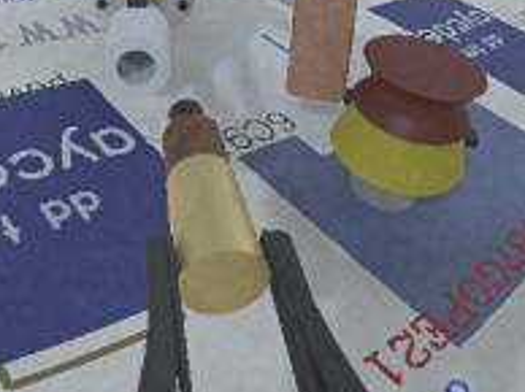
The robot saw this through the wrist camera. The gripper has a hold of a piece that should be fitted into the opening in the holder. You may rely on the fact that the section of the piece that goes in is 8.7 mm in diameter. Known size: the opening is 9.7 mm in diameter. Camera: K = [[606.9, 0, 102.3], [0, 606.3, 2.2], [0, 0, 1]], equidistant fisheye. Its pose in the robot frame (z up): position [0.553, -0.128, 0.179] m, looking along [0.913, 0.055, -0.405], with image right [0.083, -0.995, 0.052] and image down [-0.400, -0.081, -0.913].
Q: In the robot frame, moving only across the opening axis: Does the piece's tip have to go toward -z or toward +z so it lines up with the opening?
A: +z

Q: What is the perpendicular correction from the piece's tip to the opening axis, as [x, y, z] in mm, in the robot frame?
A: [0.6, 13.1, 10.2]

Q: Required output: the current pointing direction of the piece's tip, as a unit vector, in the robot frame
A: [1.00, 0.08, -0.06]

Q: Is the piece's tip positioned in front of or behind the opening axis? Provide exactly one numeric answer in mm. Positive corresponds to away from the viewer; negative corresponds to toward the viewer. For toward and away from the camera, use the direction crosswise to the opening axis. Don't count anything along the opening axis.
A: +11.5

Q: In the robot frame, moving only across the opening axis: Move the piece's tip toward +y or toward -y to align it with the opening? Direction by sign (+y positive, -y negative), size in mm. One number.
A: +13.1

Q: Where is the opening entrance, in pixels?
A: [136, 67]

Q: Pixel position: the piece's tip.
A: [185, 113]

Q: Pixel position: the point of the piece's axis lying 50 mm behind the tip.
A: [216, 254]

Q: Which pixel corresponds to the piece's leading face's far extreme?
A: [185, 127]

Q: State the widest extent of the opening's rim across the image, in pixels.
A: 40 px

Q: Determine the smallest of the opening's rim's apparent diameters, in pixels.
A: 35 px

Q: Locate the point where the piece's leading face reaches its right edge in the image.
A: [202, 112]

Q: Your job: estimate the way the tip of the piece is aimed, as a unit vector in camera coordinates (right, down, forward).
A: [0.00, -0.35, 0.94]

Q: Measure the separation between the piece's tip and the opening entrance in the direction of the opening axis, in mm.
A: 2.4 mm

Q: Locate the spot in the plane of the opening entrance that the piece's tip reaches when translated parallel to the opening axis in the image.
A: [185, 108]

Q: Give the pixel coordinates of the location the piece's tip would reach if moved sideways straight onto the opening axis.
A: [135, 72]

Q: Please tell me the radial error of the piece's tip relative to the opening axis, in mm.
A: 16.6 mm

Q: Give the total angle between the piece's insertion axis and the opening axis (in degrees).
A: 4.4°
